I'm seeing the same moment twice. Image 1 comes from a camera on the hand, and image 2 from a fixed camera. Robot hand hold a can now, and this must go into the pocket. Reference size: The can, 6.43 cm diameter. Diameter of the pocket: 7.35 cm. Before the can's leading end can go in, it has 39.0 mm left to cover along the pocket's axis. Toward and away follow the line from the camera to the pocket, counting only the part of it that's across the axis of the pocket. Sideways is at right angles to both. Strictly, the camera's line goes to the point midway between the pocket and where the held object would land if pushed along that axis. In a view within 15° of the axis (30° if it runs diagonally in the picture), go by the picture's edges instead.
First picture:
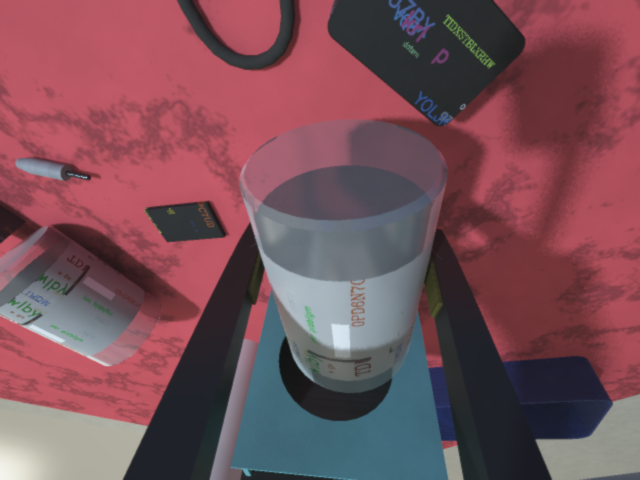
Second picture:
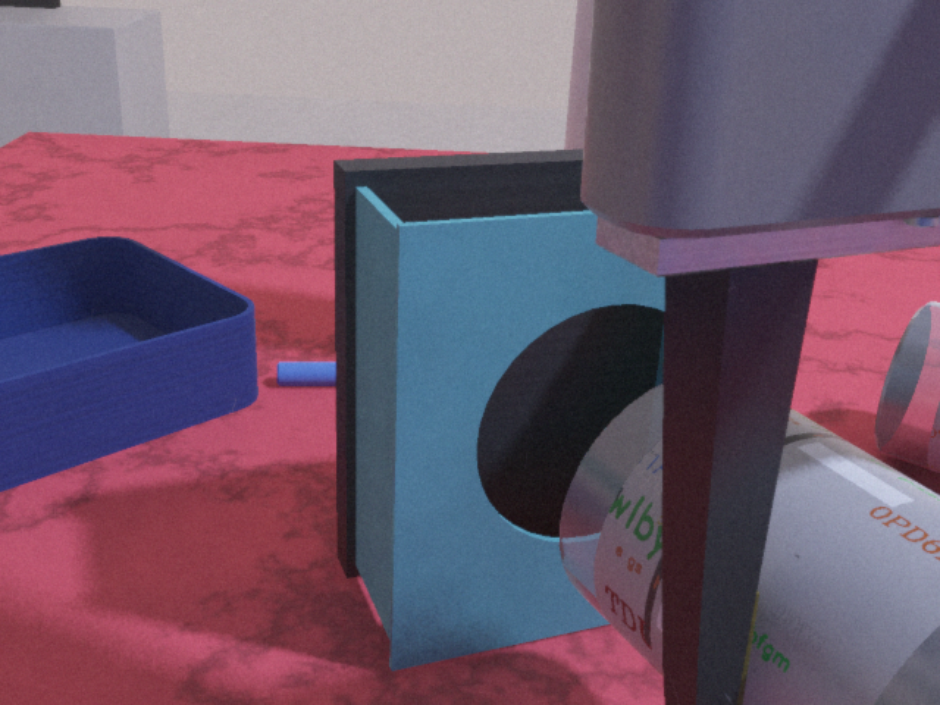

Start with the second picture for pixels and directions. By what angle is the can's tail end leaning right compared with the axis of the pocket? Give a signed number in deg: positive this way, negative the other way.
5.7
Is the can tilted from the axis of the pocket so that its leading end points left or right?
Left
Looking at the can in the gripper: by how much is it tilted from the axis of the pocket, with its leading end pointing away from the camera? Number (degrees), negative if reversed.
-6.3
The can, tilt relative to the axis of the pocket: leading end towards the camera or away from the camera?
Towards
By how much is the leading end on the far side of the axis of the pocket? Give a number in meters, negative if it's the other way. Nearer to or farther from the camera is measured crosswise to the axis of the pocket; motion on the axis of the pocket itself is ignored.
-0.005
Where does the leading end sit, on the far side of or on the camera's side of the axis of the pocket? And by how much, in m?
Camera's side, 0.005 m
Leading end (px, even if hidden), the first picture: (348,332)
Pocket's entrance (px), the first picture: (336,357)
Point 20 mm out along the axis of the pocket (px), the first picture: (339,342)
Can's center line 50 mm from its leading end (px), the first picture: (345,272)
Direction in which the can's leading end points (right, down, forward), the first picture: [0.09, 0.73, 0.68]
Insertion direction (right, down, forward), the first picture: [-0.06, 0.71, 0.70]
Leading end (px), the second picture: (666,490)
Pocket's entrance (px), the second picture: (601,428)
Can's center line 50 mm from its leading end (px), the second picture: (821,611)
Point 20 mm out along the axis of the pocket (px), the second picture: (636,464)
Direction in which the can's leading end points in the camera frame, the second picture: [-0.48, -0.39, 0.78]
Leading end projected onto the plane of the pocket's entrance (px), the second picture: (593,417)
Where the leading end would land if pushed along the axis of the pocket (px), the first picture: (340,363)
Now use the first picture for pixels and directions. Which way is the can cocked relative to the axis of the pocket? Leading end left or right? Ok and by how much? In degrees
Right, 8.4 degrees
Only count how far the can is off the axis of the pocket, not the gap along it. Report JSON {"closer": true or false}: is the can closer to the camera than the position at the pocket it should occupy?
{"closer": true}
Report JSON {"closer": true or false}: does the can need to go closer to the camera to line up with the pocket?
{"closer": false}
